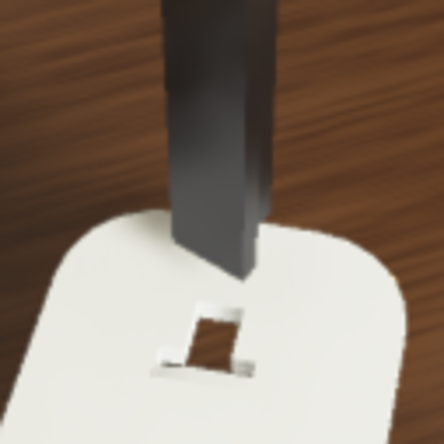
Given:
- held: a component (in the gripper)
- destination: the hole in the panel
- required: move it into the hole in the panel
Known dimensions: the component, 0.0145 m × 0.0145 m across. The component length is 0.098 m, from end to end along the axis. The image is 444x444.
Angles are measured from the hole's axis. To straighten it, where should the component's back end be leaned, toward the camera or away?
It should be leaned away from the camera.
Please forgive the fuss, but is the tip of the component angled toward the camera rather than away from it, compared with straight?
No
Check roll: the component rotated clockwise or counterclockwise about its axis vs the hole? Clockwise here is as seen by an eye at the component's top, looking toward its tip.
clockwise
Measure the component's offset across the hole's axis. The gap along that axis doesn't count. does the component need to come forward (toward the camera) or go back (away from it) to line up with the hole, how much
forward, 16 mm
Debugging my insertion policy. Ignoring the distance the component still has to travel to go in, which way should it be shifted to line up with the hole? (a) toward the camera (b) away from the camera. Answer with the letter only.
a
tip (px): (232, 234)
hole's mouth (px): (210, 343)
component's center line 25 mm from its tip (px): (232, 146)
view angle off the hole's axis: 36 deg
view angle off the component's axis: 34 deg
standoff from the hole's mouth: 9 mm
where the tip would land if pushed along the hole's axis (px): (232, 267)
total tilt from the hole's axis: 6 deg
